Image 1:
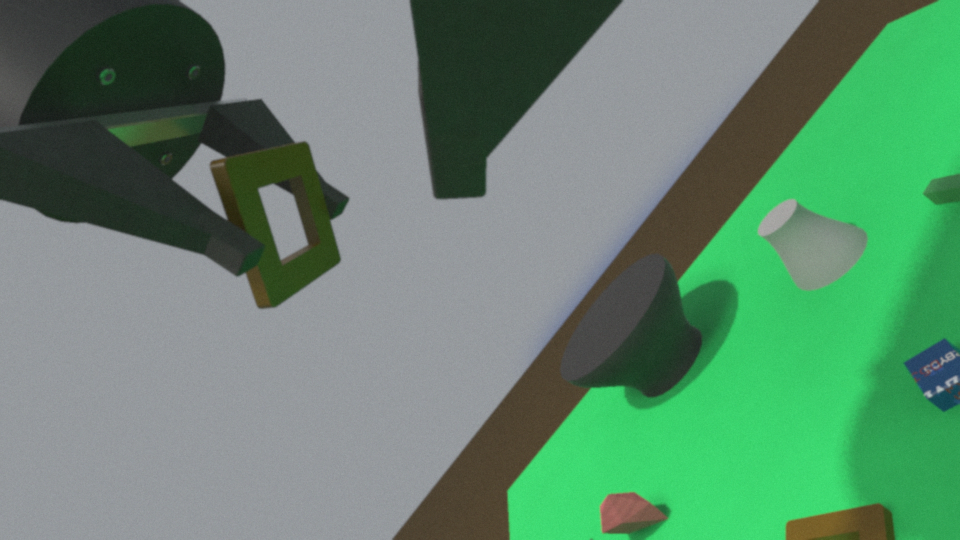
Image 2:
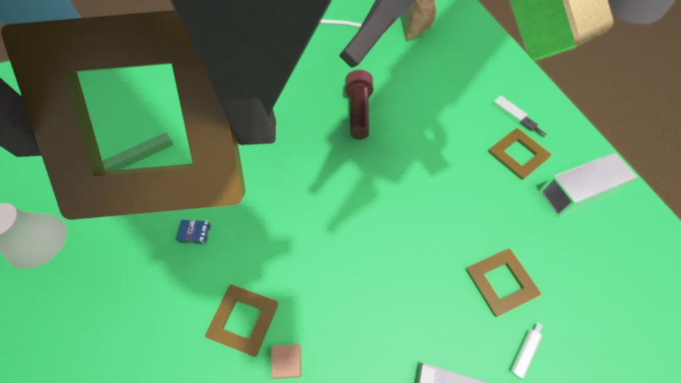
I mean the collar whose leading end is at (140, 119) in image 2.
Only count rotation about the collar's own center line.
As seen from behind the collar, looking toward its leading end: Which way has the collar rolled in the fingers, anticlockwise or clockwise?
Anticlockwise
